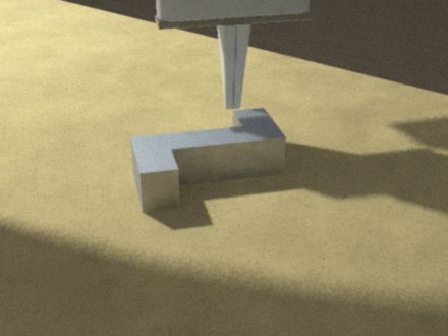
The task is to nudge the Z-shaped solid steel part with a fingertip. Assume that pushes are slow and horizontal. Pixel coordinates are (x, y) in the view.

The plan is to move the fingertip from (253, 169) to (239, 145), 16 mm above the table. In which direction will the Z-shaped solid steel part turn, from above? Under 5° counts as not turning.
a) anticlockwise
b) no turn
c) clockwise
a

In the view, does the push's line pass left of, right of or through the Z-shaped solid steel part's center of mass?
Right of it

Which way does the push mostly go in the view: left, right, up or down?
up
